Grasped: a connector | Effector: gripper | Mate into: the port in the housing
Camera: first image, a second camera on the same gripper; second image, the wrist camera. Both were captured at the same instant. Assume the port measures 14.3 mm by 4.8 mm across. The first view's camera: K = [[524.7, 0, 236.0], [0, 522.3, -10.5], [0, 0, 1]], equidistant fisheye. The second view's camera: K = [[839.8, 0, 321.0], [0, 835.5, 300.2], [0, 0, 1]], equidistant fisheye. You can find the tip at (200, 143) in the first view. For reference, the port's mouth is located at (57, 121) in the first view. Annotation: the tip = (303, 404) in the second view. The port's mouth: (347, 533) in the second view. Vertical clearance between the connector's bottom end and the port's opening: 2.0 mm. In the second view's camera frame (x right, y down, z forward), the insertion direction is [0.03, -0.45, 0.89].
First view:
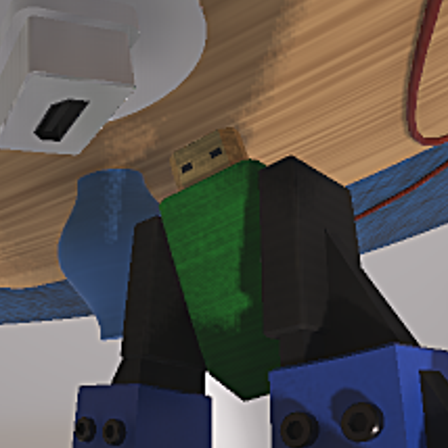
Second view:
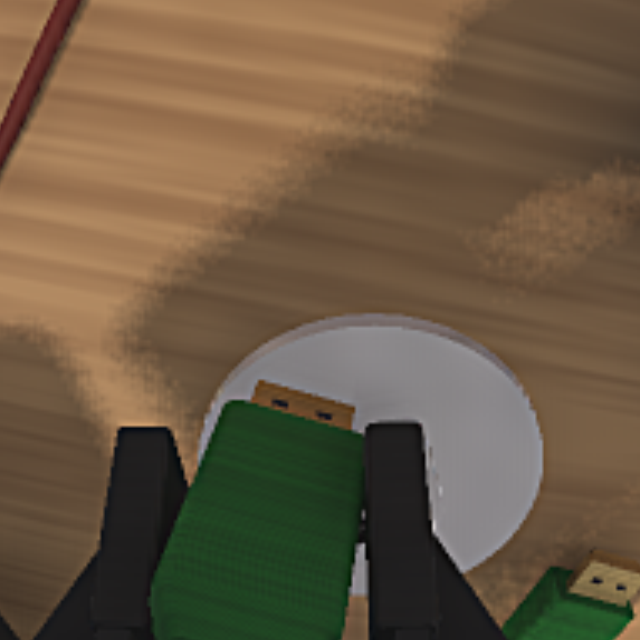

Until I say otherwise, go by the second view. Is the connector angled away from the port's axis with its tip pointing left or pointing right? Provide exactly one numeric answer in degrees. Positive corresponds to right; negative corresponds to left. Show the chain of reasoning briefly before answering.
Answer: Tip at (303, 404)
30 mm back along its center line: (261, 556)
If it were straight, that would be at (290, 552)
The difference has a component of 29.1 px left
At about 8.94 px/mm, that's 29.1 / 8.94 = 3.3 mm
Its rear end leans asin(3.3 / 30) = 6° that way, so its tip points right
Answer: 6
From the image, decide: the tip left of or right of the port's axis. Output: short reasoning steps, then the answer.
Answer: Tip at (303, 404), port at (347, 533)
Gap along the axis ≈ 2.0 mm
Pushed straight in, it lands at (304, 396)
Its miss has a component of 48.4 px left
Scale that way ≈ 6.63 px/mm
Offset = 48.4 / 6.63 = 7.3 mm
Answer: Left
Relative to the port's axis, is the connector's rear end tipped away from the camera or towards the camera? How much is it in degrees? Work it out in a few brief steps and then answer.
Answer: Tip at (303, 404)
30 mm back along its center line: (261, 556)
If it were straight, that would be at (290, 552)
The difference has a component of 6.4 px away from the camera
At about 6.27 px/mm, that's 6.4 / 6.27 = 1.0 mm
Its rear end leans asin(1.0 / 30) = 2° that way, so its tip points towards the camera
Answer: Away, 2 degrees
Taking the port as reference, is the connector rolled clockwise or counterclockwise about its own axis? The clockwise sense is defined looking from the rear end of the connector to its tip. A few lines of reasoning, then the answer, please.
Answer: Across its tip, its midline runs from (255, 390) to (351, 417)
Matched to the port, that would run from (257, 410) to (351, 397)
So it's rolled about 29° clockwise
Answer: Clockwise
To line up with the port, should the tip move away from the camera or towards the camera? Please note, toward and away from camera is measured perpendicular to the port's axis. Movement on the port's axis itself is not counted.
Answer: Away
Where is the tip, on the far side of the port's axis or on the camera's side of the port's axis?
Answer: Camera's side
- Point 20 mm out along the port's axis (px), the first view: (71, 242)
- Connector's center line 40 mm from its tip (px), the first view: (273, 352)
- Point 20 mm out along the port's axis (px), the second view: (346, 626)
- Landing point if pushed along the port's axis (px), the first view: (198, 134)
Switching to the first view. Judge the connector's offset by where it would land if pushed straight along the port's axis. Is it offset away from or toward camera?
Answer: Away
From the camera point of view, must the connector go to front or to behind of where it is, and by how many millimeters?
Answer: To front, 13.8 mm
